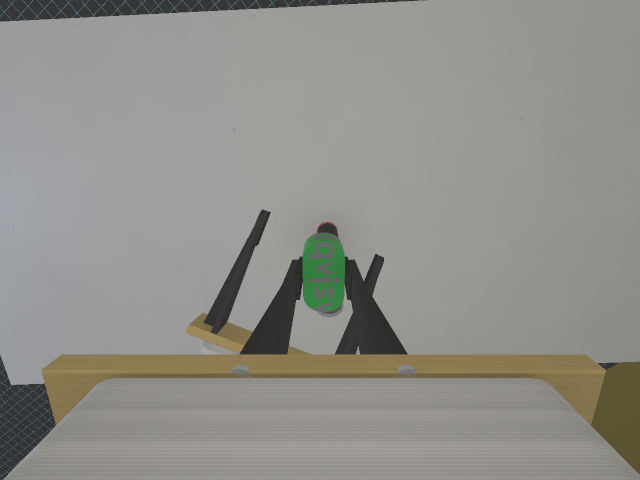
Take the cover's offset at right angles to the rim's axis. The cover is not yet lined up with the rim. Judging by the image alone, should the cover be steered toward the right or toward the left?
Toward the right
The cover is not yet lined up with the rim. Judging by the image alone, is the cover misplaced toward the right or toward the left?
Toward the left
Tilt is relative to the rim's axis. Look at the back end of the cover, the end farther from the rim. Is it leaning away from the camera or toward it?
Away
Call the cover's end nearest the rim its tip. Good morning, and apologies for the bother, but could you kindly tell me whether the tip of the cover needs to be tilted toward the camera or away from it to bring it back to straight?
Away
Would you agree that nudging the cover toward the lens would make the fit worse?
Yes
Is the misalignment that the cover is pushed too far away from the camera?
No
